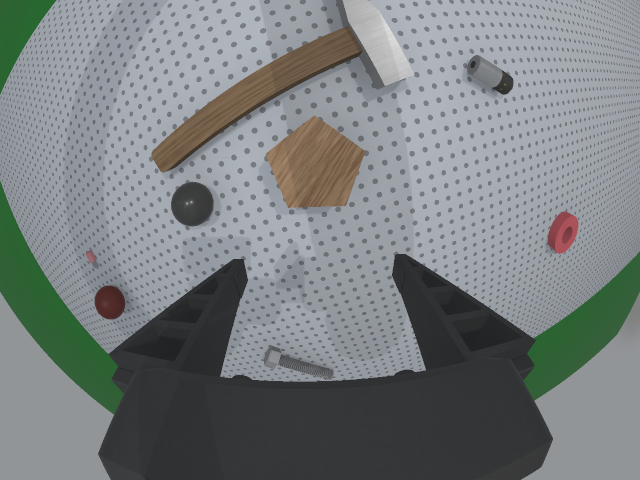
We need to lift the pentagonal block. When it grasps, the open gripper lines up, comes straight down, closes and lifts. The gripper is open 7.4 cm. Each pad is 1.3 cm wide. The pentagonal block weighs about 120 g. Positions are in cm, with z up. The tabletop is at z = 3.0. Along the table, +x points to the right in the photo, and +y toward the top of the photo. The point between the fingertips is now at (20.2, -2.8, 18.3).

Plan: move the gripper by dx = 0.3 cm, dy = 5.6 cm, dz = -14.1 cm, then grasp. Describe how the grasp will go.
A finger hits the pentagonal block on the way in.

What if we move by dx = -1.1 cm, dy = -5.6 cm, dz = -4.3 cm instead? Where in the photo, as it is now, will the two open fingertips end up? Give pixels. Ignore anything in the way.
(256, 298) and (353, 296)

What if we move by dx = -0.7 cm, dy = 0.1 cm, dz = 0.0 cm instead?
(232, 267) and (380, 263)
